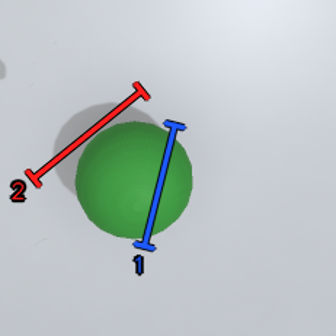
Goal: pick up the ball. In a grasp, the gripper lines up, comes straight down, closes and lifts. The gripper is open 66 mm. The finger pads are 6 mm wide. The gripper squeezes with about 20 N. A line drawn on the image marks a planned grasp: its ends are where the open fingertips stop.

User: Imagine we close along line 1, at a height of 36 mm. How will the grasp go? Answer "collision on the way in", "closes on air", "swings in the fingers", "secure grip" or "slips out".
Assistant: secure grip
